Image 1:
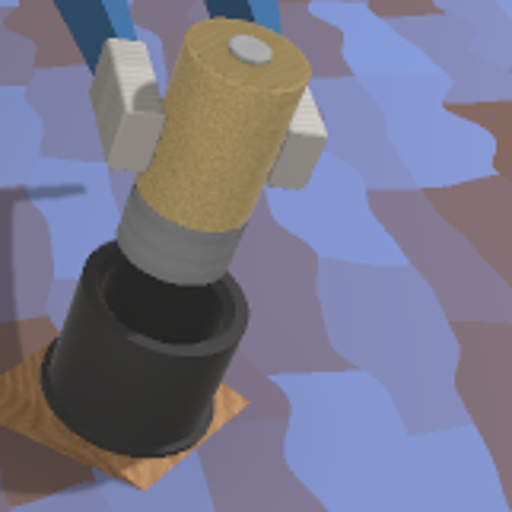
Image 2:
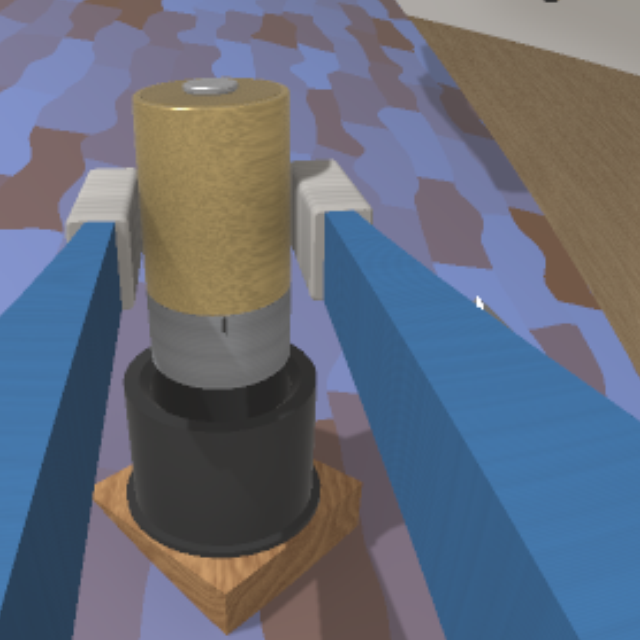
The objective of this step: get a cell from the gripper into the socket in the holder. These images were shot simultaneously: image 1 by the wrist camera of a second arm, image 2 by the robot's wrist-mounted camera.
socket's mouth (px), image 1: (165, 293)
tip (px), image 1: (172, 247)
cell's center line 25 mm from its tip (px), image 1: (208, 155)
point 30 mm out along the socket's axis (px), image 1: (208, 189)
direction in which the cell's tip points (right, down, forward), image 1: [-0.21, 0.68, 0.70]
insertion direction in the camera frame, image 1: [-0.20, 0.66, 0.72]
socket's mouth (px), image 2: (220, 375)
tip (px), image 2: (221, 351)
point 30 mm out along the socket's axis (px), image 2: (215, 238)
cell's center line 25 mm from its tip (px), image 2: (216, 230)
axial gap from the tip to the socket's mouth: 8.9 mm
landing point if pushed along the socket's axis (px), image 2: (222, 390)
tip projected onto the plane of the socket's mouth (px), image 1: (160, 277)

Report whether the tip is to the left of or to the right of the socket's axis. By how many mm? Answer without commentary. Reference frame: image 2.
0.3 mm right

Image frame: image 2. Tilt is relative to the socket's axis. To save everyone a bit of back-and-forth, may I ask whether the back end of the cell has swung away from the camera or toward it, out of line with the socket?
Toward

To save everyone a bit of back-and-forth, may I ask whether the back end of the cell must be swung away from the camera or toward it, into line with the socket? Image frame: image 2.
Away

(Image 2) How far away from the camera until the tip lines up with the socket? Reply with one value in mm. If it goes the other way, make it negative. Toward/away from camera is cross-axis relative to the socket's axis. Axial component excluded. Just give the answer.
5.5

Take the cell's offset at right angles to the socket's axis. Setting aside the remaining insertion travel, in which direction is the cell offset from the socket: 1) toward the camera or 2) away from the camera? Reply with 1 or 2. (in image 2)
1
